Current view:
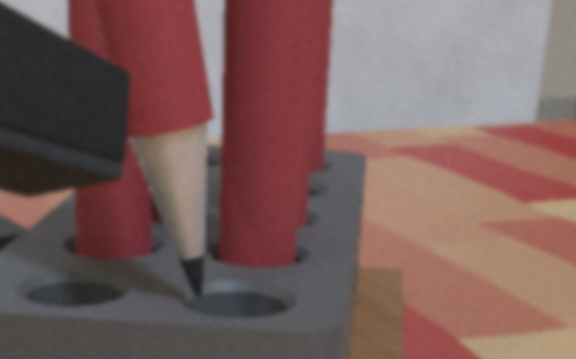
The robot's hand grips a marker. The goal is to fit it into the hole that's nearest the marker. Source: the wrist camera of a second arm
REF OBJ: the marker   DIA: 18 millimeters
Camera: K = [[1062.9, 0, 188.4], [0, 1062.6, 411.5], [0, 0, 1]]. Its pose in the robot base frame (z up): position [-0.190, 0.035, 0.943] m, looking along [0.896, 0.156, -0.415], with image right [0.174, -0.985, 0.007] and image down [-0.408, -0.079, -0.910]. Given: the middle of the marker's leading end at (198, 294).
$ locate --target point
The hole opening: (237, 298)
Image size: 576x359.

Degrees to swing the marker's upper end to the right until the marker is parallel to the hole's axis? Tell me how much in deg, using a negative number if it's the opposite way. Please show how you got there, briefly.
Bottom at (198, 294)
50 mm back along its center line: (150, 36)
If it were straight, that would be at (201, 31)
The difference has a component of 50.3 px to the left
At about 5.5 px/mm, that's 50.3 / 5.5 = 9.1 mm
Its upper end leans asin(9.1 / 50) = 10° that way, so its bottom points to the right
So: 10

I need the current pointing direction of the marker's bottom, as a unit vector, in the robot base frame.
[0.03, -0.18, -0.98]

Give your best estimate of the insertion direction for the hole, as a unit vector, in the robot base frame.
[0.00, 0.00, -1.00]

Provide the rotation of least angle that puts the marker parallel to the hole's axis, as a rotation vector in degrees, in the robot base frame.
[10, 2, 0]
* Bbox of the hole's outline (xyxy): [186, 282, 288, 315]
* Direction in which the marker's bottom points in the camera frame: [0.18, 0.90, 0.41]
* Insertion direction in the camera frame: [-0.01, 0.91, 0.42]
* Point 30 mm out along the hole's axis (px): (241, 149)
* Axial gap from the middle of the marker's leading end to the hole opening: 1.7 mm
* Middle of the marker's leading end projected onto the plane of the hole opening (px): (198, 302)
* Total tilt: 11°
